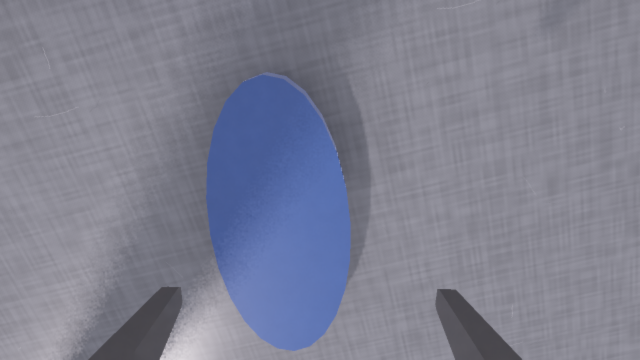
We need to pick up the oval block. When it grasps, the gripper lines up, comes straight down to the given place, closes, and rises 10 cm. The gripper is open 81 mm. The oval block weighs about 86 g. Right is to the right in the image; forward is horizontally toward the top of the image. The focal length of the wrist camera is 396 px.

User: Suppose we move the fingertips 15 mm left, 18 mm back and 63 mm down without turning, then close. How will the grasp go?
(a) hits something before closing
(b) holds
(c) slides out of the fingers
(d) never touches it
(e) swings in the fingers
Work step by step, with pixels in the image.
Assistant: Open fingertips: (195, 249) and (363, 250)
Their height above the table: 6 mm
Way in: clear.
The fingers overlap it by 9 mm from their tips.
Width at the pads: 61 mm
Once gripped, the pads press on it about 5° from head-on.
Weight: about 86 g
Center of mass: (281, 223), 15 mm horizontally from the middle of where it's gripped
The pads can hold that.
Answer: b

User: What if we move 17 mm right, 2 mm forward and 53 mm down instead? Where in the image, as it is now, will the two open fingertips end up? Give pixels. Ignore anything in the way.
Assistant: (258, 217) and (440, 219)

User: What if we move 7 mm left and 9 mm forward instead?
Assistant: (156, 268) and (417, 271)

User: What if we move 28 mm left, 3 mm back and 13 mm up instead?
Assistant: (71, 330) and (353, 332)

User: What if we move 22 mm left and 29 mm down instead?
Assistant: (147, 249) and (357, 251)

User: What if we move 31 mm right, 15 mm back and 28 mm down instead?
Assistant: (286, 283) and (488, 285)

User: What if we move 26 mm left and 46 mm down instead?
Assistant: (154, 229) and (344, 231)
